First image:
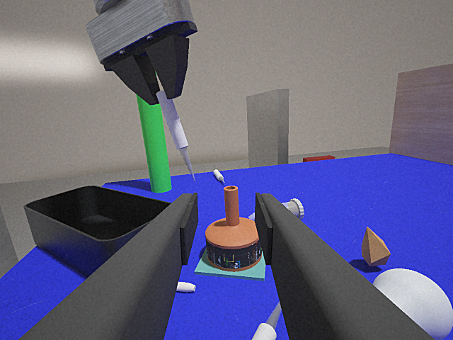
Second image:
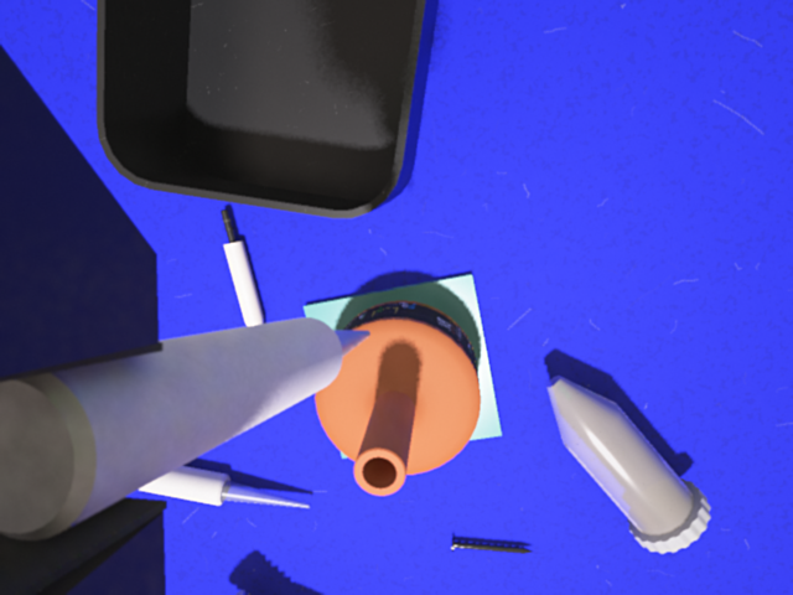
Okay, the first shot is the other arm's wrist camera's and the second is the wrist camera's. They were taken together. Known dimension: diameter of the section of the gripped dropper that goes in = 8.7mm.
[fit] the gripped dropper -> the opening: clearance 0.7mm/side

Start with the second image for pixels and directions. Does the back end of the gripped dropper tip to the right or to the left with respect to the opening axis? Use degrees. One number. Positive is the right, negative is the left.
-10

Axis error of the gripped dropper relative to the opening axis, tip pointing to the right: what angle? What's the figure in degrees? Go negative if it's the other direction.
10

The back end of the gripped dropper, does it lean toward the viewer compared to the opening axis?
Yes

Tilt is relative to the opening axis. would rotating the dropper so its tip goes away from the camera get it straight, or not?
no

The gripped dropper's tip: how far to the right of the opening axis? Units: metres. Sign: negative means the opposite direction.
-0.0148

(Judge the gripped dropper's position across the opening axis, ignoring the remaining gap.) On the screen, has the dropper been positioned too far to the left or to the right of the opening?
It has been positioned too far to the left.

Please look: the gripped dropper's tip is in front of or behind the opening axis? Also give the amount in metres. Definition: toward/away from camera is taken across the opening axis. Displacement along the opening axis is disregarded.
0.0399 m in front

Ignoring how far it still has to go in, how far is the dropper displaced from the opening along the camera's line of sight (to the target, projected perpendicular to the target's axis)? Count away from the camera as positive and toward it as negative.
-39.9 mm
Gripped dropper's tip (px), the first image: (194, 181)
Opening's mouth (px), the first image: (230, 187)
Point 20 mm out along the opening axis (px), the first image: (229, 169)
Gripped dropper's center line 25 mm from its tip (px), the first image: (187, 160)
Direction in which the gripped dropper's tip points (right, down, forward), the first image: [0.29, 0.92, 0.27]
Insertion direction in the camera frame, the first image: [0.06, 0.97, 0.25]
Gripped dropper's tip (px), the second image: (367, 333)
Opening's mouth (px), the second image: (379, 473)
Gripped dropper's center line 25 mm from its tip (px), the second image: (335, 344)
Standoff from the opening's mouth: 0.0049 m
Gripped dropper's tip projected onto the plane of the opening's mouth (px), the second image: (370, 328)
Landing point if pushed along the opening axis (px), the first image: (195, 185)
